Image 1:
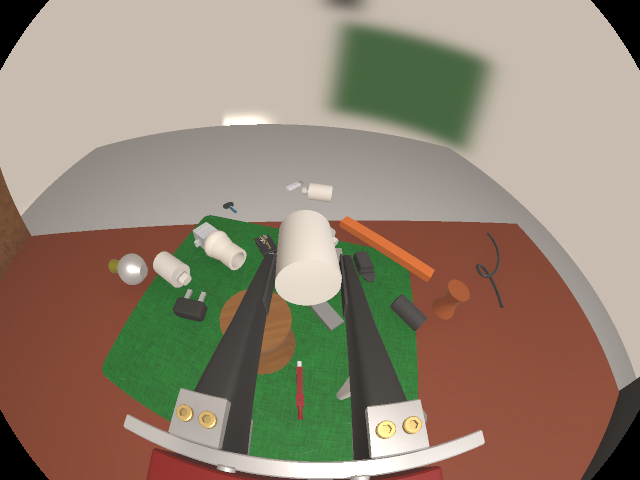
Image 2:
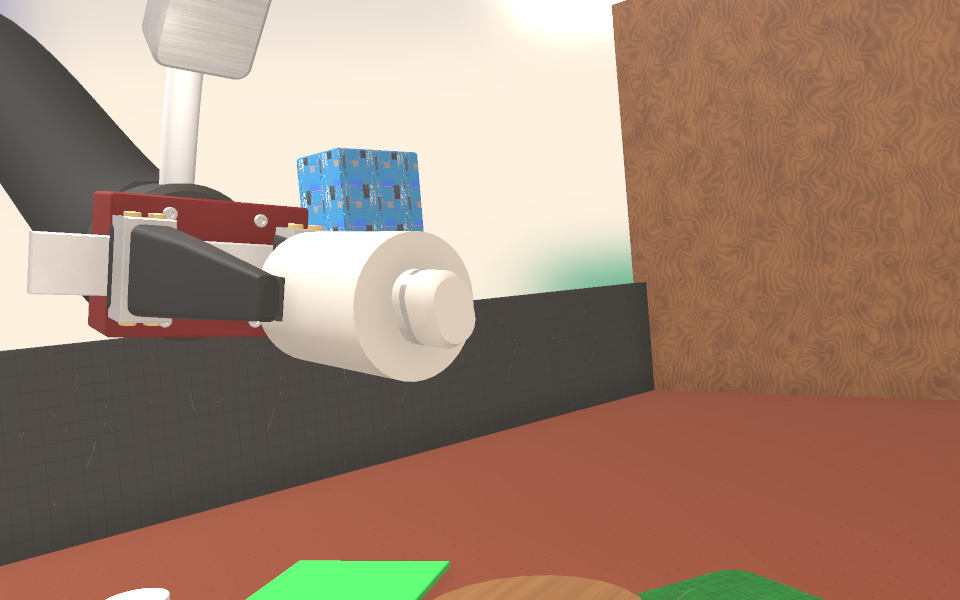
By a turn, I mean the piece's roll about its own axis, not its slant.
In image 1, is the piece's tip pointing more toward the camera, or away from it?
away
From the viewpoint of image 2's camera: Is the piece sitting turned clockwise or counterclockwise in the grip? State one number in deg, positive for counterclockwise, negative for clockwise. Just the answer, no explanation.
20
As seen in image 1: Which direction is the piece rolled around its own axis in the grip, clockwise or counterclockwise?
clockwise
